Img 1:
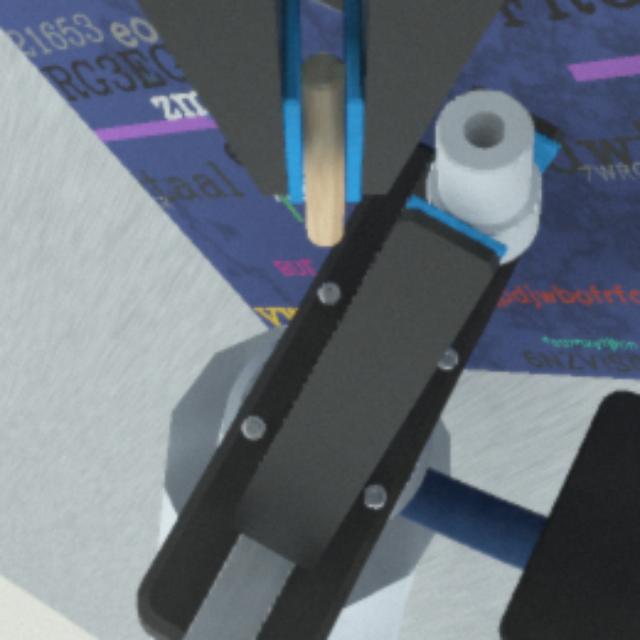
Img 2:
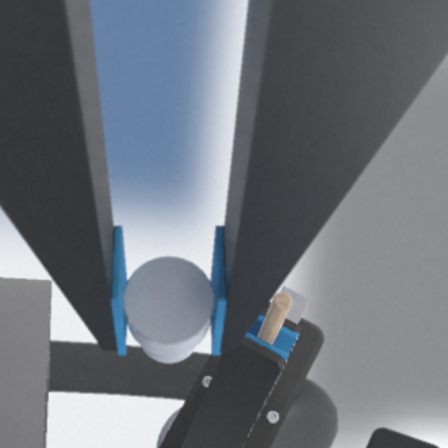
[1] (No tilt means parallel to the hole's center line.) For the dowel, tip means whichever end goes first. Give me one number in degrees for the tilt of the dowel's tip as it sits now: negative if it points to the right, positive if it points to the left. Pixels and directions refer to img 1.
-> +5°

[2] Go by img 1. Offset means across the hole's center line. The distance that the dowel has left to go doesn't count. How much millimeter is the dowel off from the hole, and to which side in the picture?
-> 19.5 mm to the left

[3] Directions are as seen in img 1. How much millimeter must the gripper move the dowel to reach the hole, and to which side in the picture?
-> 19.5 mm to the right

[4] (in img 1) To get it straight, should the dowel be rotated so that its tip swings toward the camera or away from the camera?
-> Toward the camera

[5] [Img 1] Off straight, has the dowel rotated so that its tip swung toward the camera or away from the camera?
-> Away from the camera

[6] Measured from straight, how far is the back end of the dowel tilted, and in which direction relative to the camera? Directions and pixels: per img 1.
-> 2°, toward the camera

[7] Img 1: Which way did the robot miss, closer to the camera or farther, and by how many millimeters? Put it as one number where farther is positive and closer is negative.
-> -15.5 mm

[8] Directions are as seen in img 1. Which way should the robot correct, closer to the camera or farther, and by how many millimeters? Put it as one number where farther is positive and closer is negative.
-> +15.5 mm

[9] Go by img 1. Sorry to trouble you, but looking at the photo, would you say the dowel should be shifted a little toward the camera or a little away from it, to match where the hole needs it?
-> away
